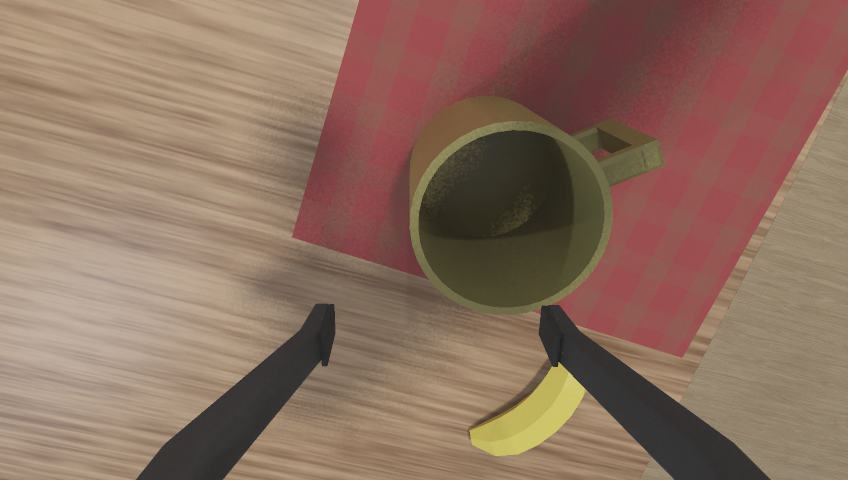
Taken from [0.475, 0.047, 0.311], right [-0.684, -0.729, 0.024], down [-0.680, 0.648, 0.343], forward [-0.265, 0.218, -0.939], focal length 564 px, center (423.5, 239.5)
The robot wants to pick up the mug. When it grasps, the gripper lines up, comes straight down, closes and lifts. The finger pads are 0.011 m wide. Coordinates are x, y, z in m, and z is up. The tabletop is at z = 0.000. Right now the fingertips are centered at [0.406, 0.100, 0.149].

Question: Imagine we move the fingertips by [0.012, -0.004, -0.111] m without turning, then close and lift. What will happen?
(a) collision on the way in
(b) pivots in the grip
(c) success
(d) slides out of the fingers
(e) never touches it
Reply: c

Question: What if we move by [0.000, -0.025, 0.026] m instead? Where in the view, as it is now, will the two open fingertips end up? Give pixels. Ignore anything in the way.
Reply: [386, 307] and [630, 309]

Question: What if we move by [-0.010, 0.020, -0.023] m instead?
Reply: [324, 339] and [501, 339]
